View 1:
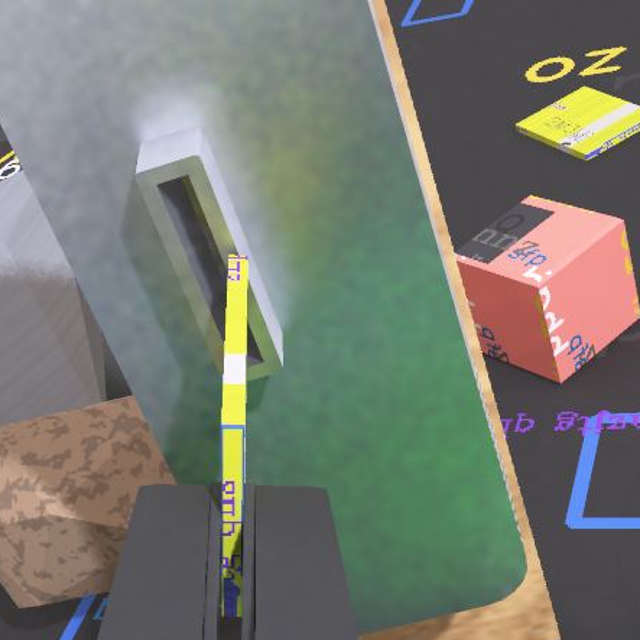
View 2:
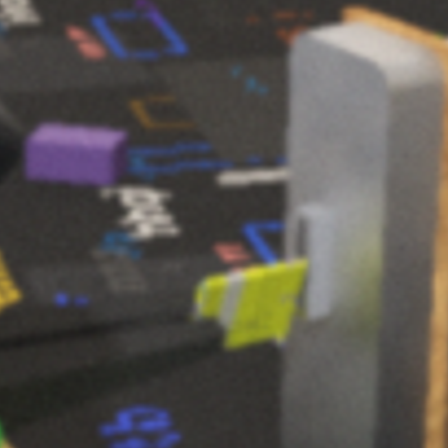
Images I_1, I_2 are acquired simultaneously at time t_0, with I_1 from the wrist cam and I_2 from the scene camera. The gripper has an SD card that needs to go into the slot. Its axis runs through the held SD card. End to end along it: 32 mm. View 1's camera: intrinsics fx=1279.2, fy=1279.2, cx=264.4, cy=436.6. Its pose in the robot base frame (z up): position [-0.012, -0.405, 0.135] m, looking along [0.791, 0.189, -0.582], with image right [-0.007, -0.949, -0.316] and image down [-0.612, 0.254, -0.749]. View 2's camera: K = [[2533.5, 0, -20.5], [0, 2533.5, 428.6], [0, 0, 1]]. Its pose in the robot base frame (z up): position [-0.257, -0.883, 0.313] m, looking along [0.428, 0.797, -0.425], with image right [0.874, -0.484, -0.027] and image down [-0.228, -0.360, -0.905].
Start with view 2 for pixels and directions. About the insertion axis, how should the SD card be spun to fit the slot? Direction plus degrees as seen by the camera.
CCW 20°
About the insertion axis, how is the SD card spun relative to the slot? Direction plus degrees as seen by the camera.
CW 20°
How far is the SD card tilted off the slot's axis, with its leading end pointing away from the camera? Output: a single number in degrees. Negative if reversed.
0
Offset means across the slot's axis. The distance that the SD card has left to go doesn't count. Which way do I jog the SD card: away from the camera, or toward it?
toward
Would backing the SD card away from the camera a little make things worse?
Yes
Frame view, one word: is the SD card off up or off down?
down
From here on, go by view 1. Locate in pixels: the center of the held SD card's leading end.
(237, 346)
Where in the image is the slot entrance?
(213, 277)
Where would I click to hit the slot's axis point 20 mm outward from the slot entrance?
(207, 380)
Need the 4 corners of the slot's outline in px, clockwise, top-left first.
(156, 184), (188, 174), (264, 362), (235, 370)
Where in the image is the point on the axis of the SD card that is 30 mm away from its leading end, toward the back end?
(232, 514)
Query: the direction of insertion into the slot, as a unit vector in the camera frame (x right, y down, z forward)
[-0.01, -0.61, 0.79]
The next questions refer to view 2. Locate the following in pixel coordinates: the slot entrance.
(300, 264)
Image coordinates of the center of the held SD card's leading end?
(295, 296)
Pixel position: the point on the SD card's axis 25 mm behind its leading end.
(216, 314)
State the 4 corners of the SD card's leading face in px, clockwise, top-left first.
(304, 258), (308, 263), (287, 333), (283, 328)
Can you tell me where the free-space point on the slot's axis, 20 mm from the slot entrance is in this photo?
(237, 279)
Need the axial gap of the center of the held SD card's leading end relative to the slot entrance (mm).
1.2 mm
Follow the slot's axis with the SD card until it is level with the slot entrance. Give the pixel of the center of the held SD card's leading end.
(299, 295)
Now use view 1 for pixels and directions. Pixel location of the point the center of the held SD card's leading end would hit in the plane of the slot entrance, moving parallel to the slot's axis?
(237, 340)
